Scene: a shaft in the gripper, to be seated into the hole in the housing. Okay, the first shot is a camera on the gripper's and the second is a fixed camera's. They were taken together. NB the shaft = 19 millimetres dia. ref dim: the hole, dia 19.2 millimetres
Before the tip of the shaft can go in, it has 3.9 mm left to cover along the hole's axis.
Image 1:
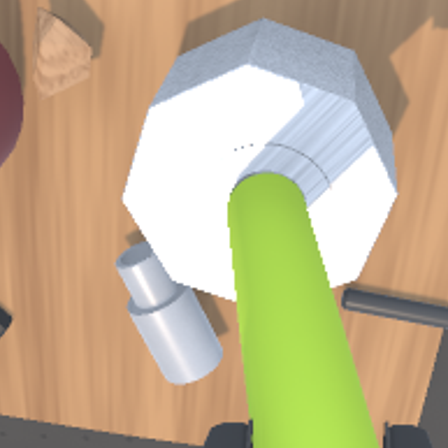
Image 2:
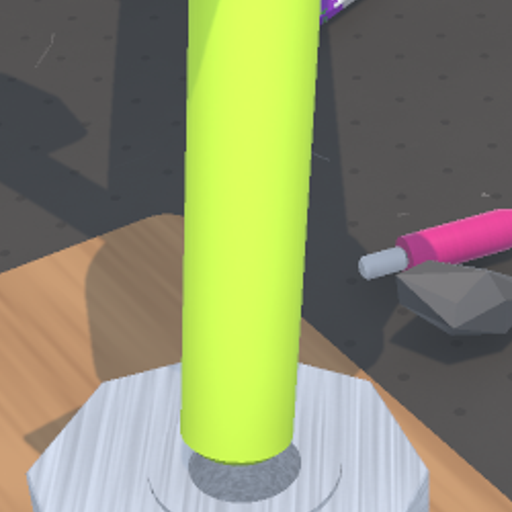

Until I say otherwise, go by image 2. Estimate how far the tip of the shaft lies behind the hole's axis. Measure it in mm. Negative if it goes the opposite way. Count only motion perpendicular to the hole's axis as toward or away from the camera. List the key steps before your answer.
Image 2: tip at [236, 441], hole at [245, 464]
Image 1: tip at [265, 206], hole at [267, 205]
Let g be the gap along the axis, d the offset away from image 2's camera, and s the offset to the right in image 2
s ≈ -1.1 mm
In image 2 it looks 3.9 mm out along the axis: 0.75 g + 0.67 d = 3.9
In image 1 it looks 0.2 mm out along the axis: 0.48 g - 0.79 d + 0.38 s = 0.2
Solving: g = 3.8 mm, d = 1.5 mm
=> 1.5

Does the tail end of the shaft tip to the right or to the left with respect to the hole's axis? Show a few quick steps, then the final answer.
Tip at [236, 441]
50 mm back along its center line: [248, 164]
If it were straight, that would be at [215, 188]
The difference has a component of 35.1 px to the right
At about 6.64 px/mm, that's 35.1 / 6.64 = 5.3 mm
Its tail end leans asin(5.3 / 50) = 6° that way, so its tip points to the left
=> Right

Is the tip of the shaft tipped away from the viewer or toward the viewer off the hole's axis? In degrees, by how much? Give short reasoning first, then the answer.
Tip at [236, 441]
50 mm back along its center line: [248, 164]
If it were straight, that would be at [215, 188]
The difference has a component of 26.6 px away from the viewer
At about 3.58 px/mm, that's 26.6 / 3.58 = 7.4 mm
Its tail end leans asin(7.4 / 50) = 9° that way, so its tip points toward the viewer
=> Toward, 9°

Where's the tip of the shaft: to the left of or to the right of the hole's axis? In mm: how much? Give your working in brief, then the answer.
Tip at [236, 441], hole at [245, 464]
Gap along the axis ≈ 3.9 mm
Pushed straight in, it lands at [237, 458]
Its miss has a component of 6.6 px to the left
Scale that way ≈ 5.88 px/mm
Offset = 6.6 / 5.88 = 1.1 mm
=> Left, 1.1 mm
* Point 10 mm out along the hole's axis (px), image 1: [263, 225]
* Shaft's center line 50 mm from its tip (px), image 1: [287, 314]
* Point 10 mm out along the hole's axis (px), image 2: [241, 419]
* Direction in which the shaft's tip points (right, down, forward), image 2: [-0.08, 0.83, 0.55]
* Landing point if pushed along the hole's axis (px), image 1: [266, 199]
